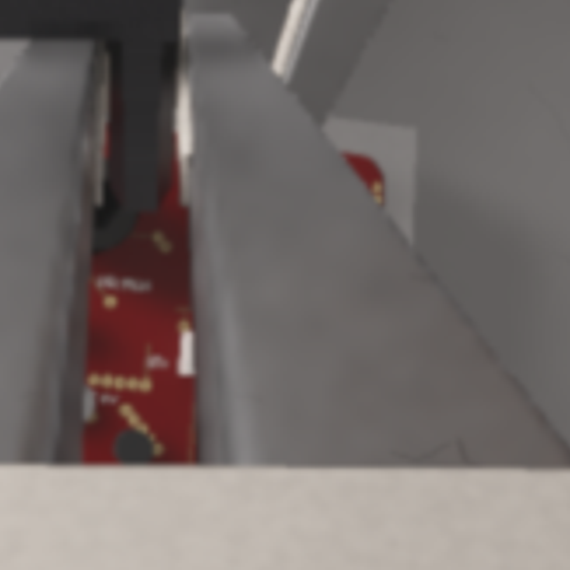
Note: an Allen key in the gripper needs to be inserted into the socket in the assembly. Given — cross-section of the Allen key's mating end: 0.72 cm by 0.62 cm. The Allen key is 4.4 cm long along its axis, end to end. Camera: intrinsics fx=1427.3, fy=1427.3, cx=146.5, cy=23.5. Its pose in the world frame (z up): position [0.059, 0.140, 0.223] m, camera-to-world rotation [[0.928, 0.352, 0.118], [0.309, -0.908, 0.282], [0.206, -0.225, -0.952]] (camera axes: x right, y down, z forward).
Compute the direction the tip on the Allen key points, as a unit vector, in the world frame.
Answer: [0.28, -0.23, -0.93]

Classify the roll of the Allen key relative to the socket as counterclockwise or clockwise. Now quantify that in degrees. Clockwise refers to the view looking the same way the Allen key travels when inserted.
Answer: 3 degrees counterclockwise
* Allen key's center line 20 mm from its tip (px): (141, 105)
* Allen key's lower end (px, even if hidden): (141, 187)

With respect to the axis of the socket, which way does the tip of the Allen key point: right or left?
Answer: Right

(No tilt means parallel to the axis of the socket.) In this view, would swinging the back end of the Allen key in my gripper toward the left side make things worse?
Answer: Yes

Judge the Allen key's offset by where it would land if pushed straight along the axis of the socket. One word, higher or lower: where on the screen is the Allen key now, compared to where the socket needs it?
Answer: lower

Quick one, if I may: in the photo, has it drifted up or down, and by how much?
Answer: Down, 1.7 mm

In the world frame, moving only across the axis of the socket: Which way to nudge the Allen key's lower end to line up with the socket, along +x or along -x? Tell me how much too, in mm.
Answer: 0.3 mm -x

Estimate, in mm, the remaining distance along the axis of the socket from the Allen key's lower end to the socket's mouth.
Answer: Unclear when looking along the axis: about 19 to 40 mm. A side view would settle it.
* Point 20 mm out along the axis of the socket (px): (121, 186)
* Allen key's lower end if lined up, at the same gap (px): (143, 173)

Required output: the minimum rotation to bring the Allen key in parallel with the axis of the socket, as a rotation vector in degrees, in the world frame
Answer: [14, 16, 0]
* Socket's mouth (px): (94, 203)
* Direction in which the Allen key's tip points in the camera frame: [-0.01, 0.52, 0.86]

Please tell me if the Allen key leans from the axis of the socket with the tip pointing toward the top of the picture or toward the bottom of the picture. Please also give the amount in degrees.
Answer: 18 degrees down
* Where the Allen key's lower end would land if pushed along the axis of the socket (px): (92, 215)
